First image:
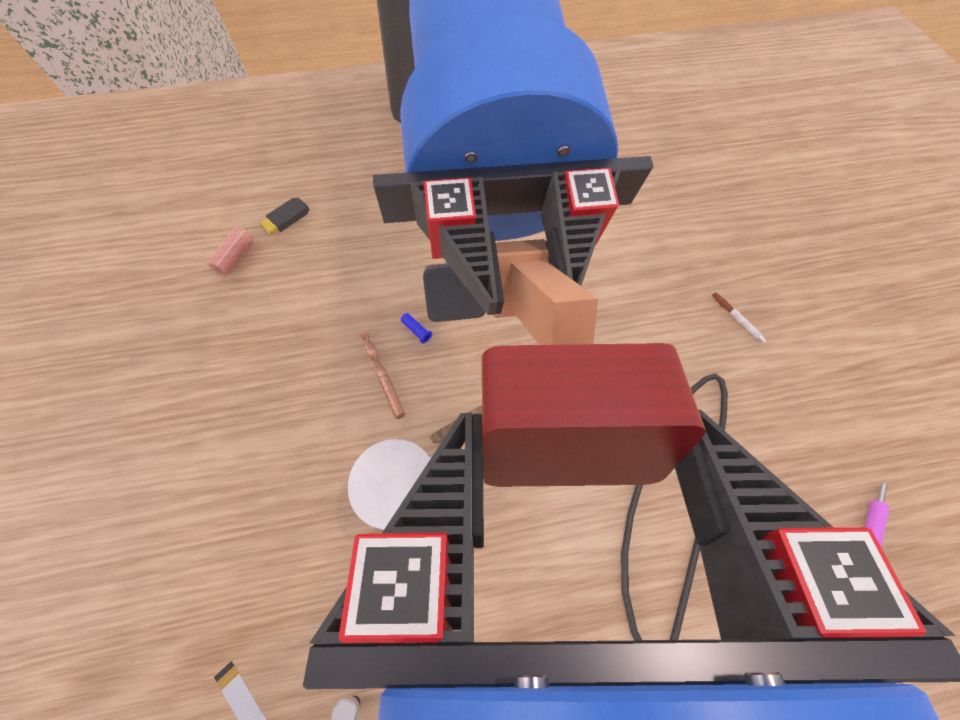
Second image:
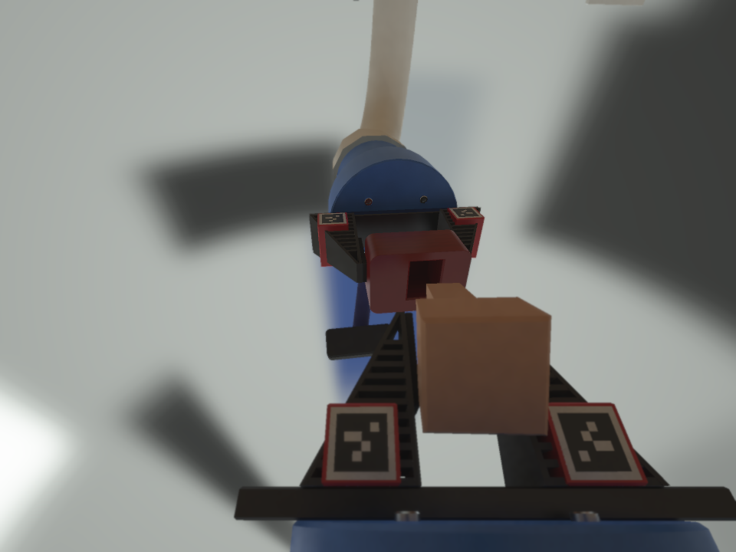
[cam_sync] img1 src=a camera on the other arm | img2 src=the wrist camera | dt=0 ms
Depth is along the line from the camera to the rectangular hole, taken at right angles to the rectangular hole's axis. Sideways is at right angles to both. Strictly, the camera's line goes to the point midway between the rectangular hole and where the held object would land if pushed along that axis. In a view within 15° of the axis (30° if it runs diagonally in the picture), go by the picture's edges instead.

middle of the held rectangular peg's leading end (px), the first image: (574, 330)
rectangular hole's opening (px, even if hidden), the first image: (578, 386)
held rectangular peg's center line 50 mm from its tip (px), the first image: (525, 283)
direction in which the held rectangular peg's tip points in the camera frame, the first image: [0.20, 0.44, -0.87]
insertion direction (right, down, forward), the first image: [0.01, 0.80, -0.60]
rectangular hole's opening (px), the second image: (424, 280)
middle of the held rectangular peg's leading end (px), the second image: (443, 305)
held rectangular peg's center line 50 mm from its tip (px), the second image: (467, 347)
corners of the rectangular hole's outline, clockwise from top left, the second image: (410, 262), (443, 260), (438, 296), (407, 299)
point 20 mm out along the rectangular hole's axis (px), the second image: (437, 306)
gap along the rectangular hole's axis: 21 mm
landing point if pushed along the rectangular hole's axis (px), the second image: (429, 277)
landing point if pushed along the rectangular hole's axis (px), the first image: (585, 389)
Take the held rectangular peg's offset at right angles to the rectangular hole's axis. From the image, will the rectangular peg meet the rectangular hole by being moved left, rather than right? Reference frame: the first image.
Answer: Yes
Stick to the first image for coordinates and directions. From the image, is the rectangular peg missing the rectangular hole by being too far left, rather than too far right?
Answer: No
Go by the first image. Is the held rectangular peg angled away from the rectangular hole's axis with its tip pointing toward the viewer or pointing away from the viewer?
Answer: toward
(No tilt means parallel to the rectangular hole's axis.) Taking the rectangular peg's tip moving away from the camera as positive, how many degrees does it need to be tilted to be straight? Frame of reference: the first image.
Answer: 22°
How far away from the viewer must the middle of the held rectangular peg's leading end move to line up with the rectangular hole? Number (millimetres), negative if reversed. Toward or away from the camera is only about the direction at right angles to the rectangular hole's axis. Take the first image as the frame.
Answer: -2
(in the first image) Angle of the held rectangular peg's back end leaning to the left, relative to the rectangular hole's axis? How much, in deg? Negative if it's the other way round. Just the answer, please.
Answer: 18
